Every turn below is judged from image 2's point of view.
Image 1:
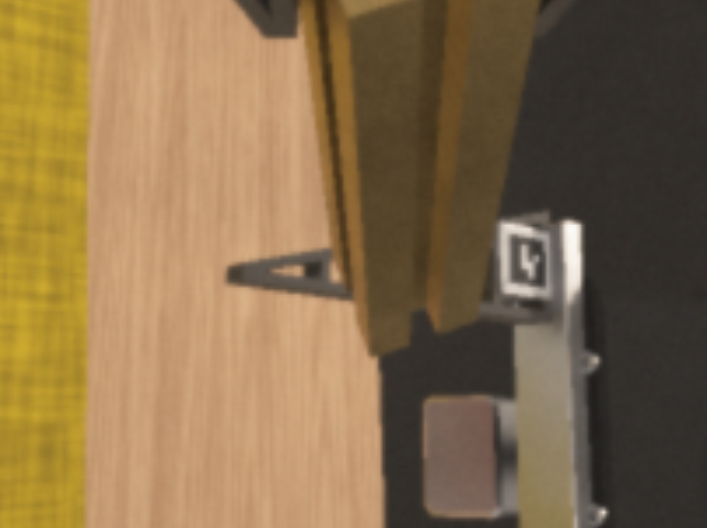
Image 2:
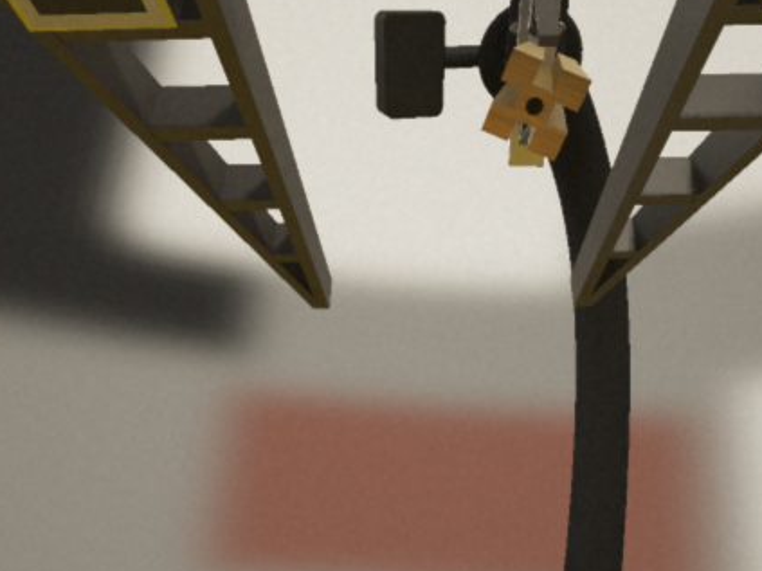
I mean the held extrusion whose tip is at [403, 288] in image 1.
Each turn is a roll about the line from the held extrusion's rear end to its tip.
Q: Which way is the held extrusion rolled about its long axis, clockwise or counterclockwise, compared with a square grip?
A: clockwise
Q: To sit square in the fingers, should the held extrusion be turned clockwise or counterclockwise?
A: counterclockwise
